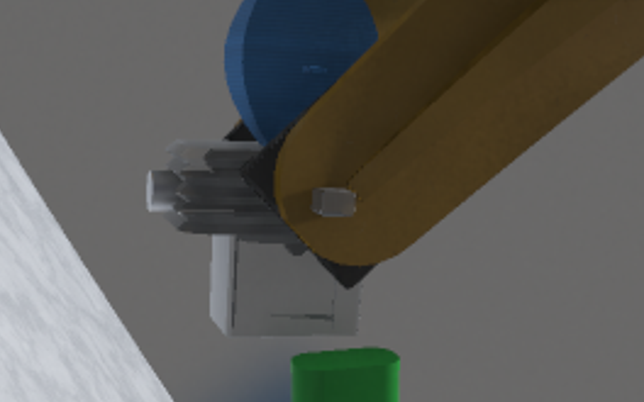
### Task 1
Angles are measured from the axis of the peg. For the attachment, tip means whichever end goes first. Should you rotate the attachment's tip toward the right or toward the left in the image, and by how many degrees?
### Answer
Toward the right, 4°
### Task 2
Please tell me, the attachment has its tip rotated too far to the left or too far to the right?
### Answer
Too far to the left.
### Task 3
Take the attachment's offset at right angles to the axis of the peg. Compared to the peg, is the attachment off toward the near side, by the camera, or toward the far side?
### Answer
Toward the far side, 11.9 mm.
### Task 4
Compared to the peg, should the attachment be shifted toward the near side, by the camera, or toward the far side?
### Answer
Toward the near side, 11.9 mm.
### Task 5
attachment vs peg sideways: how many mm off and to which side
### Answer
8.2 mm, left
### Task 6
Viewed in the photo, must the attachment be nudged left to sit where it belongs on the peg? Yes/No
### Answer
No
